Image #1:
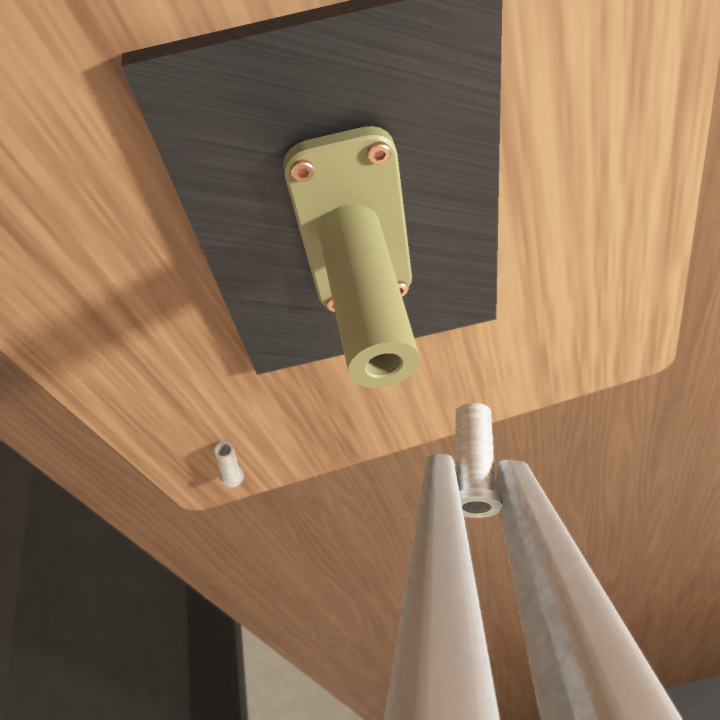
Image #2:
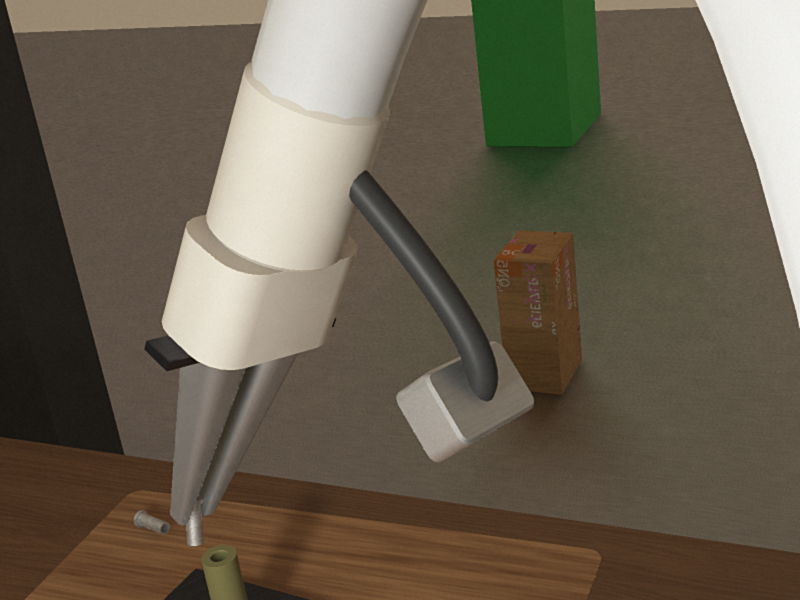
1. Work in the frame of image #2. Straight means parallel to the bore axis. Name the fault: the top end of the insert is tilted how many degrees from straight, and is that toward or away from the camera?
11.0 degrees away from the camera

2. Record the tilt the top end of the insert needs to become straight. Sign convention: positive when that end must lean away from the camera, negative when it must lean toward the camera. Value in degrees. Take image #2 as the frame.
-11.0°

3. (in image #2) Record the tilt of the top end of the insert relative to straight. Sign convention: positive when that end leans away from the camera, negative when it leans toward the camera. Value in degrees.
11.0°

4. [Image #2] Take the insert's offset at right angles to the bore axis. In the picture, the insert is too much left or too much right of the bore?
Too much left

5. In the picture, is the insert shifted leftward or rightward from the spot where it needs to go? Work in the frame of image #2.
It's shifted leftward.

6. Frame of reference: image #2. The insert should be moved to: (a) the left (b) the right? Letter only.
b

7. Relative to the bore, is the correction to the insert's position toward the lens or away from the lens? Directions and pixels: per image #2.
Away from the lens

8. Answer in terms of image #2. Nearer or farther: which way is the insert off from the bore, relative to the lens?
Nearer

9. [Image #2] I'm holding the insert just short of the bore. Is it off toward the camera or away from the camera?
It's off toward the camera.

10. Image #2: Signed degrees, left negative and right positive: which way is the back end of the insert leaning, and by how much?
+8.7°
